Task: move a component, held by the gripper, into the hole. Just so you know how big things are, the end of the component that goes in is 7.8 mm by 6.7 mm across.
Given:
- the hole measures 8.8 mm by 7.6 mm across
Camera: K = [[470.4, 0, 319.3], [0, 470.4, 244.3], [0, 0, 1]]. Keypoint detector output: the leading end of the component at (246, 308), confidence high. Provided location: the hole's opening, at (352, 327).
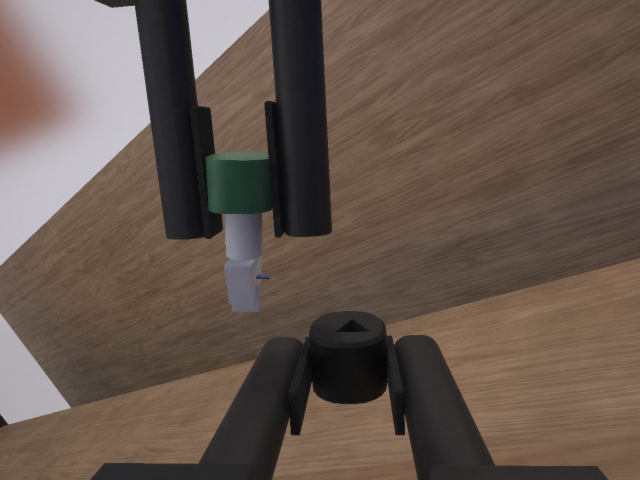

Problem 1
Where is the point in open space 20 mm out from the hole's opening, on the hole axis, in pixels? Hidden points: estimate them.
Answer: (349, 251)
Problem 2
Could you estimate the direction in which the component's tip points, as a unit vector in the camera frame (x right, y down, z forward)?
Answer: [-0.01, 0.96, 0.28]
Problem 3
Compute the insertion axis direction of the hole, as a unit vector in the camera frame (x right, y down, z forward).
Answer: [0.05, 0.96, 0.27]
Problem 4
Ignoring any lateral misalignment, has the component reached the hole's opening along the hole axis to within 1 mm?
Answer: Yes
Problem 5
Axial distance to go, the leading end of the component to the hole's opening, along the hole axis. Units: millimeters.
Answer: 0.4 mm
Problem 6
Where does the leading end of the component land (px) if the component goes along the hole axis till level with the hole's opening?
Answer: (246, 309)
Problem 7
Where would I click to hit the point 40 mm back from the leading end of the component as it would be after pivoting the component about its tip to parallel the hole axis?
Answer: (232, 166)
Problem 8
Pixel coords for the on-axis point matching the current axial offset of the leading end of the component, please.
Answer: (352, 325)
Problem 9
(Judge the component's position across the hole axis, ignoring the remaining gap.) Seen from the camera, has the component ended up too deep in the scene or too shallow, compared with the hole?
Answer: Too deep
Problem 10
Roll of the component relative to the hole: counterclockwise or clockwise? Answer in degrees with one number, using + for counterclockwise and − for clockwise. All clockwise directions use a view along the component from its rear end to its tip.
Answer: 2
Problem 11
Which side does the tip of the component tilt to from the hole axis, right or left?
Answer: Left
